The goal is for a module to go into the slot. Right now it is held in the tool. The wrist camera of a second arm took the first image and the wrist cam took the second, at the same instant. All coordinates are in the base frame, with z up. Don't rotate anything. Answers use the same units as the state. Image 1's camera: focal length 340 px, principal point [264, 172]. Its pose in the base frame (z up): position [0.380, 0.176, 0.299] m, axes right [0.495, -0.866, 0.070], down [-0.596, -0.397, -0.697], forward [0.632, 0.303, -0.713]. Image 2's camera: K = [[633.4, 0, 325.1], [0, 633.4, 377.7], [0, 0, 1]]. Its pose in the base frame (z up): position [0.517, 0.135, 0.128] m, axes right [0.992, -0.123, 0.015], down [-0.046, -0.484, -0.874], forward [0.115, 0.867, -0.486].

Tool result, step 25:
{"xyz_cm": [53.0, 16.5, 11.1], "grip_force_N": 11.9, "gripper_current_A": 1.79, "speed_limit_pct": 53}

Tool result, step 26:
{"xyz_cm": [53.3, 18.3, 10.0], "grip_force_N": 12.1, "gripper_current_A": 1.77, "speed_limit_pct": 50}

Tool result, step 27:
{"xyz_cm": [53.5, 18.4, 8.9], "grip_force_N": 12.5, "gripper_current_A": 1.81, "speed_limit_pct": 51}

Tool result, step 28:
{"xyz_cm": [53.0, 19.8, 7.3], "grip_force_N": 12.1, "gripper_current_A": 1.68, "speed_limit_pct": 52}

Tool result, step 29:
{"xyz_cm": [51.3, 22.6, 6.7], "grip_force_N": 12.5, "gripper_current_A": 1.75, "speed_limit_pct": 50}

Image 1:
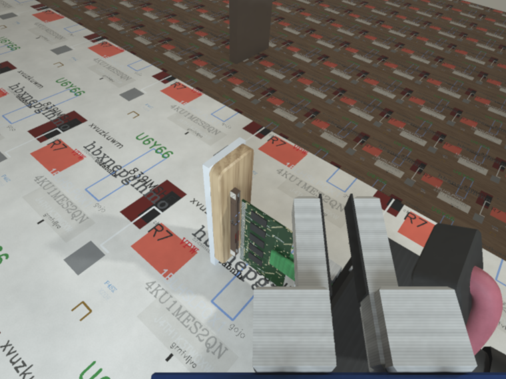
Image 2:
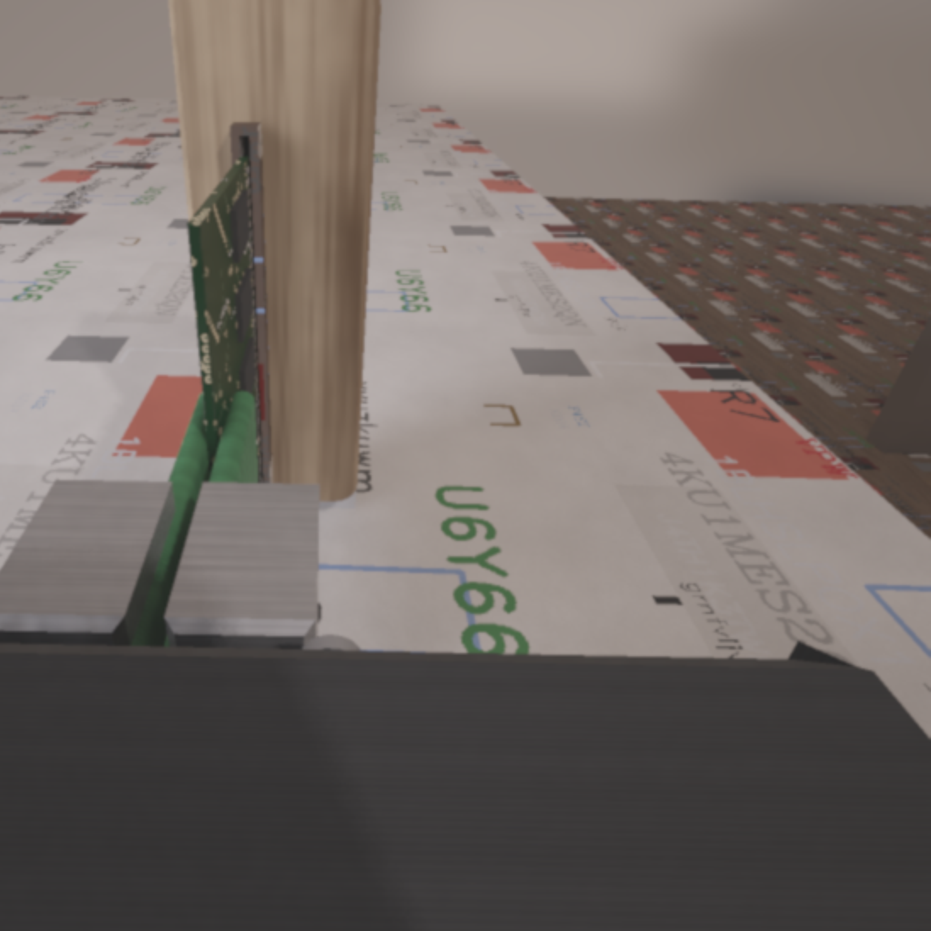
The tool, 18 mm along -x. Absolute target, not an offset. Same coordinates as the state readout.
[49.5, 22.6, 6.7]
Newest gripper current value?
1.75 A
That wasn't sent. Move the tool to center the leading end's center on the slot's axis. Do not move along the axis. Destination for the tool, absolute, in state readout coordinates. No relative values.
[51.3, 22.6, 7.0]
